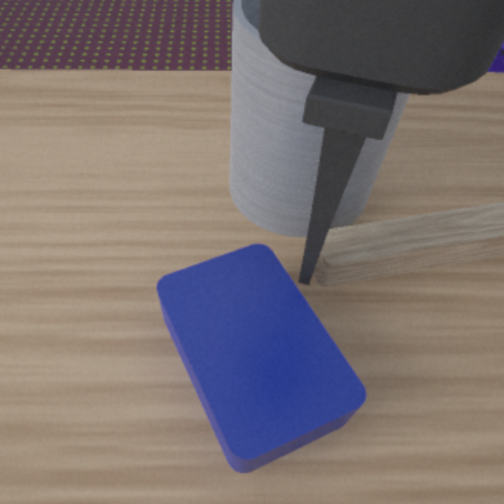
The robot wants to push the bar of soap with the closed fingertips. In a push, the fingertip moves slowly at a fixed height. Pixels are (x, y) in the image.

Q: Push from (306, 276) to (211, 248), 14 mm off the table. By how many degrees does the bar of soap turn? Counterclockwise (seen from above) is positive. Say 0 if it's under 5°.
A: 22
